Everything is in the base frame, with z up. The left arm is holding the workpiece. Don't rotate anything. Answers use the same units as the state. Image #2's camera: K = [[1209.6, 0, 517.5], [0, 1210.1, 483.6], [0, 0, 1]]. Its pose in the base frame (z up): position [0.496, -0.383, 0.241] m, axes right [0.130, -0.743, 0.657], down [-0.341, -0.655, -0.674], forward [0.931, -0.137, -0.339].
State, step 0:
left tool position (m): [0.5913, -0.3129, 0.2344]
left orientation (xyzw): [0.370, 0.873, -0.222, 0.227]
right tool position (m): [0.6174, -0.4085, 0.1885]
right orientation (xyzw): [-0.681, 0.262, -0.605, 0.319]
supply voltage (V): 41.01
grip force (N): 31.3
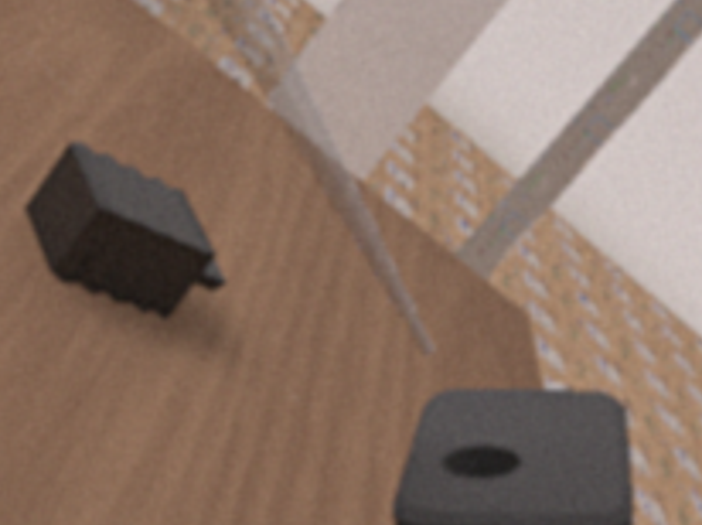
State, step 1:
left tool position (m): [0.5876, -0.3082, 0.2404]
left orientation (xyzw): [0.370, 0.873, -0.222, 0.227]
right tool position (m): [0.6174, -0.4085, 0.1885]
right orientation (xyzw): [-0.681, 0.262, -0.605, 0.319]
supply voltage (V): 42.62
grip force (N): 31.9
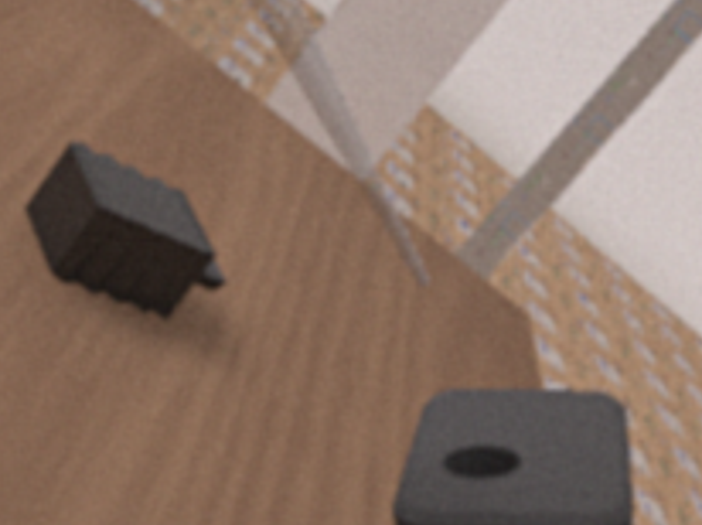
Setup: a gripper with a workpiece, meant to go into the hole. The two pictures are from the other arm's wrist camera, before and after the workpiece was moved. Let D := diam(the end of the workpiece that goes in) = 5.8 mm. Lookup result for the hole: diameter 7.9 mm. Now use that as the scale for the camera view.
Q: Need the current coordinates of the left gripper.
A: [0.5876, -0.3082, 0.2404]
